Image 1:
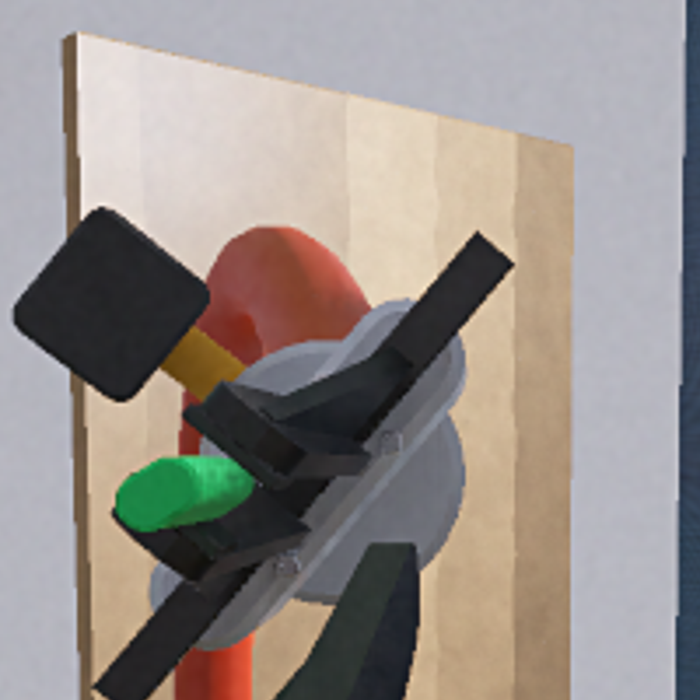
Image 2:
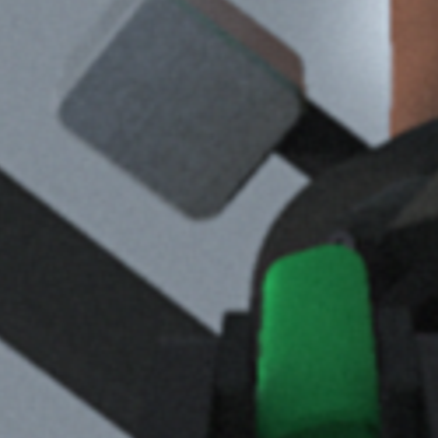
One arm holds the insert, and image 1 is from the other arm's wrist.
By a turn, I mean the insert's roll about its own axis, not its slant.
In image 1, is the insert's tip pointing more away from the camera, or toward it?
toward
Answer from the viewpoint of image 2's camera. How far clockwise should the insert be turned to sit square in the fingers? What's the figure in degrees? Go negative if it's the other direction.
16.6
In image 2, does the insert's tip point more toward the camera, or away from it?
away
